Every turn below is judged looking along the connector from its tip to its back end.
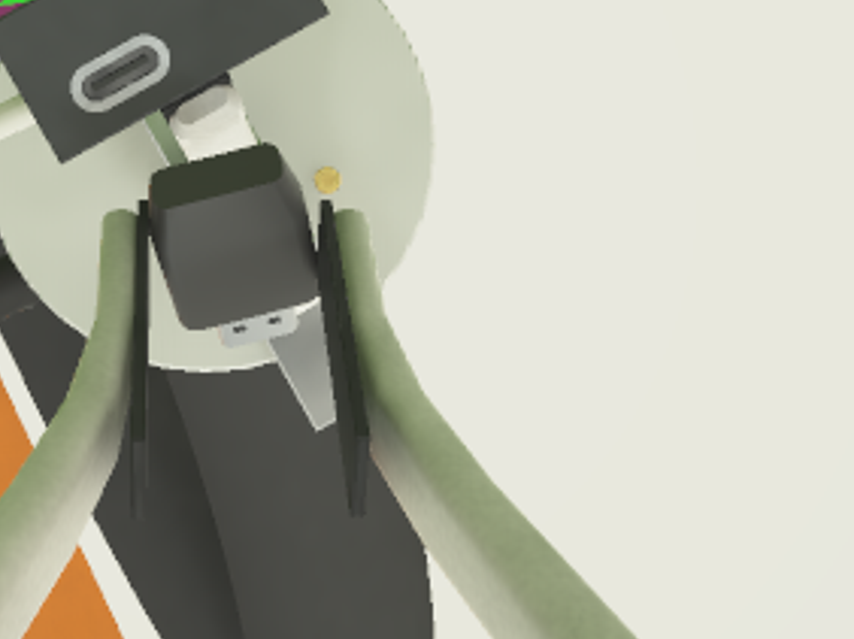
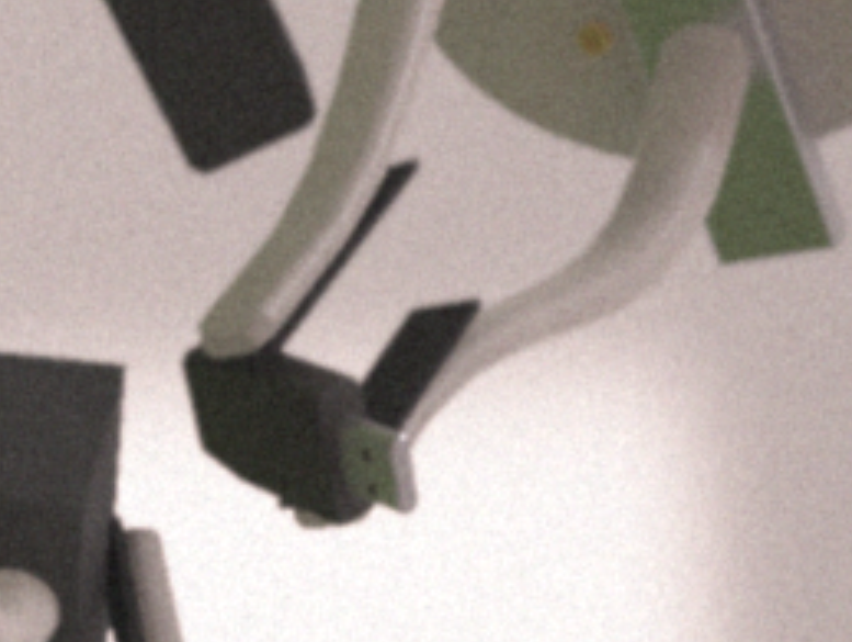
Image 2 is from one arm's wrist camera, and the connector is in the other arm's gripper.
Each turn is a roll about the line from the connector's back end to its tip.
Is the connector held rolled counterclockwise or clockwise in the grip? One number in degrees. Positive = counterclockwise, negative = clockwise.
-10

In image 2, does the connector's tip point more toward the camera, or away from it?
Toward

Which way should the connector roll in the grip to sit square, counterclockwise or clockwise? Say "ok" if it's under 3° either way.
Counterclockwise
